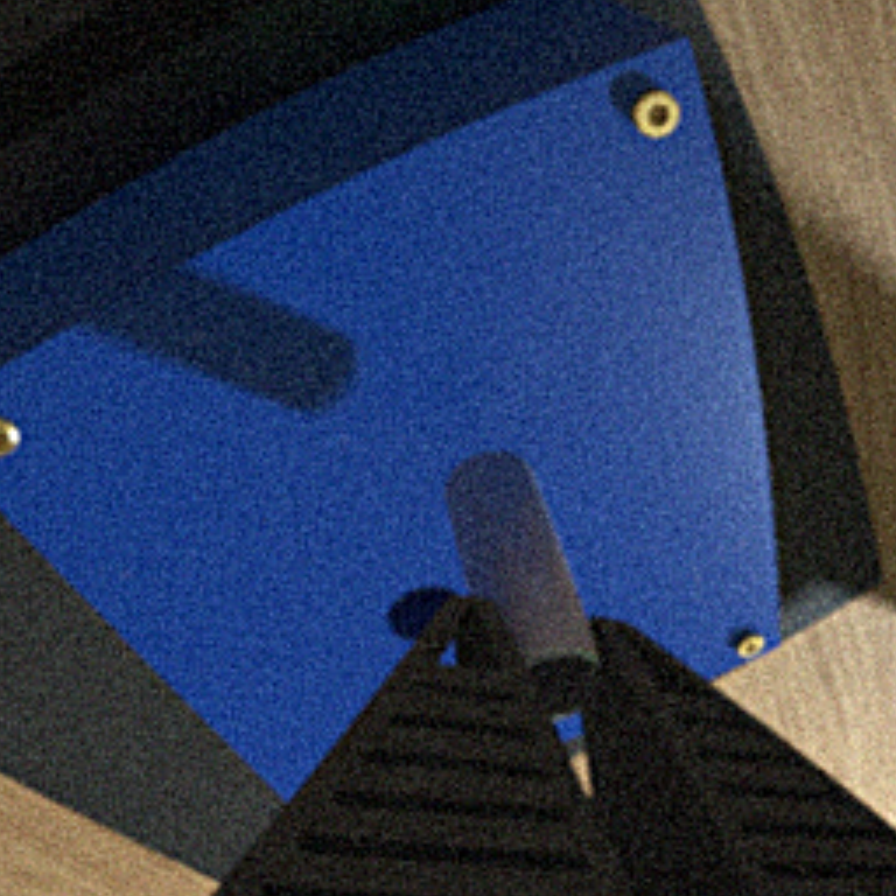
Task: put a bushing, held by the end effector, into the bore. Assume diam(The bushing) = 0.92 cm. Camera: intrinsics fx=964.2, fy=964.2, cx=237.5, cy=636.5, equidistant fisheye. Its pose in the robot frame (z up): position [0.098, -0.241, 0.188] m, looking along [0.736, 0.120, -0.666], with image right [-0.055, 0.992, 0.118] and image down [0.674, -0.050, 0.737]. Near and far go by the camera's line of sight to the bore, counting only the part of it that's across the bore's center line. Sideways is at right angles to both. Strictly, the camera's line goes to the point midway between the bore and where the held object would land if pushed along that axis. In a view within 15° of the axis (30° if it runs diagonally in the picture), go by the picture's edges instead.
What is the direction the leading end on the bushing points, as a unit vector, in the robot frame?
[0.03, 0.12, -0.99]
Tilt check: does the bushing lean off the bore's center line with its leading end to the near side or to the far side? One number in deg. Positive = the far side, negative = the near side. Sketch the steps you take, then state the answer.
If it were straight, the bushing would be seen about 44° from end-on
It's seen about 40° from end-on
Its rear end leans 44 - 40 = 4° to the near side, so its leading end points to the far side
=> 4
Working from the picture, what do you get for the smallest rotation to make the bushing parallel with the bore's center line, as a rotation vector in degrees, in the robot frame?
[-7, 2, 0]
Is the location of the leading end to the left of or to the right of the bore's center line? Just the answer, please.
Right
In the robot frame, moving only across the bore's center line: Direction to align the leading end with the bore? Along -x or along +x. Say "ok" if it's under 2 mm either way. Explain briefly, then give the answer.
Move right ≈ -11.8 mm, along [-0.46, 0.89, 0.00]
Move to the far side ≈ 23.1 mm, along [0.89, 0.46, 0.00]
x: -11.8 × -0.46 + 23.1 × 0.89 = 26.0 mm
=> +x
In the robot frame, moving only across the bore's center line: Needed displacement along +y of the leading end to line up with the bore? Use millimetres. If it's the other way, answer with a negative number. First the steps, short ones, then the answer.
Move right ≈ -11.8 mm, along [-0.46, 0.89, 0.00]
Move to the far side ≈ 23.1 mm, along [0.89, 0.46, 0.00]
y: -11.8 × 0.89 + 23.1 × 0.46 = 0.1 mm
=> 0.1
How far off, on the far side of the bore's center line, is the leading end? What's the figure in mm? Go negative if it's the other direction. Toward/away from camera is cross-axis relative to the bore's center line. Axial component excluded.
-23.1
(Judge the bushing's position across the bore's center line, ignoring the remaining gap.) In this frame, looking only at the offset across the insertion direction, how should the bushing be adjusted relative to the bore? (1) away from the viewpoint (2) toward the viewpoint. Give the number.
1
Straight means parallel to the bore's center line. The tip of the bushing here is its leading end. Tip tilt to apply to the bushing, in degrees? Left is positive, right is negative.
+5°
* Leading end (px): [490, 489]
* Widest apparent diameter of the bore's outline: 79 px
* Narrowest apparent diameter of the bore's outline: 51 px
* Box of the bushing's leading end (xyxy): [444, 450, 535, 525]
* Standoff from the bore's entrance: 7.8 mm
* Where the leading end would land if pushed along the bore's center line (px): [467, 441]
